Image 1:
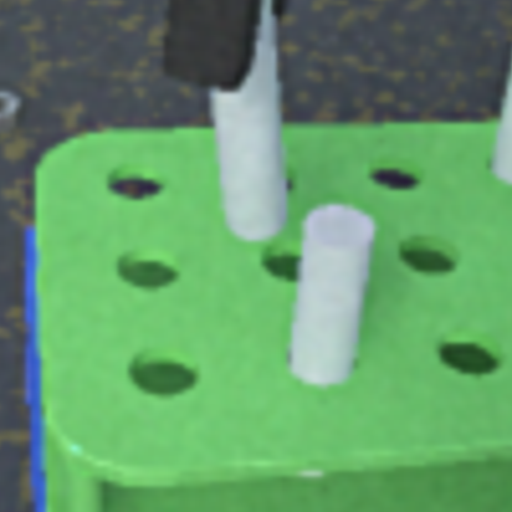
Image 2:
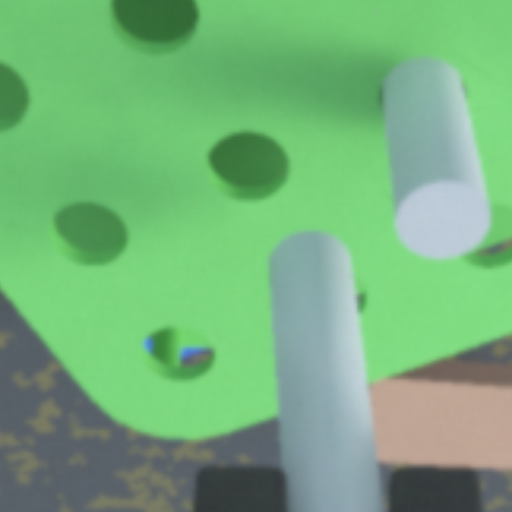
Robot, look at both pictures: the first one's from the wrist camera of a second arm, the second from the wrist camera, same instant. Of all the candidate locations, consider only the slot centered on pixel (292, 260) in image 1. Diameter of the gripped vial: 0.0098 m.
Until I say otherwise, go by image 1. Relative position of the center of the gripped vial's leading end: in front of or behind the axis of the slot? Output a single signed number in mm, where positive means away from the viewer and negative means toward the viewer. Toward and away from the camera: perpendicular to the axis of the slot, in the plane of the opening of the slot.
-6
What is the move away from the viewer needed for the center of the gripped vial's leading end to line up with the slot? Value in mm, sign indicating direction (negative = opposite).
6
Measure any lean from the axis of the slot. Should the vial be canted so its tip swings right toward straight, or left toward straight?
Left
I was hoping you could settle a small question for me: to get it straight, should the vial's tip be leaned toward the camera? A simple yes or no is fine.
Yes
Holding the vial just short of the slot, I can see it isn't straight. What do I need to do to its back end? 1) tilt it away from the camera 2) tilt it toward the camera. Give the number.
1
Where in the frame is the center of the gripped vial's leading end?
[257, 221]
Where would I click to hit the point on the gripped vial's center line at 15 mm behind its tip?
[249, 143]
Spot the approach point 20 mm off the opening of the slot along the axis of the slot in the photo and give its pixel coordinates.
[304, 161]
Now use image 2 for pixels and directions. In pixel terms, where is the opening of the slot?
[247, 167]
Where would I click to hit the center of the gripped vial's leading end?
[308, 257]
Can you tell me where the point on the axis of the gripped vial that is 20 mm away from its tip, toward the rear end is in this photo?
[322, 390]
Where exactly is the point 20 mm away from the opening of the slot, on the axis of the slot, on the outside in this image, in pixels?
[241, 266]
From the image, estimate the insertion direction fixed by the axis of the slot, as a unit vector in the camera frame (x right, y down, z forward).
[-0.02, -0.65, 0.76]
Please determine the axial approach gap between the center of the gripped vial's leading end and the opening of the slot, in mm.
12
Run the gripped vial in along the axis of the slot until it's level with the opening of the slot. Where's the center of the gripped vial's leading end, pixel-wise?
[308, 198]
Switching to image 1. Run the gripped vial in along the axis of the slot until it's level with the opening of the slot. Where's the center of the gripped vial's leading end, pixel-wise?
[251, 281]
